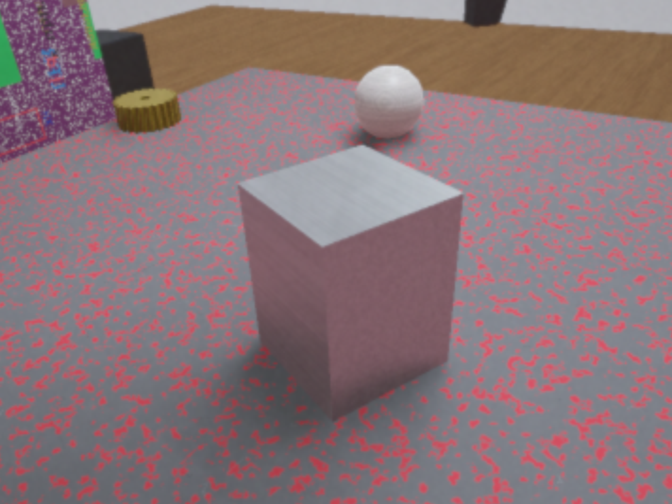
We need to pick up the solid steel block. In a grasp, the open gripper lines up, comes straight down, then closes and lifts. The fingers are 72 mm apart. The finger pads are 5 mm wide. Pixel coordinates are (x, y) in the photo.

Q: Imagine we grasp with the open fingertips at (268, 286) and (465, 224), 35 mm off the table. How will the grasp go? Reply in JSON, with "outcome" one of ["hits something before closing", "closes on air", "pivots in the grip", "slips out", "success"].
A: {"outcome": "success"}
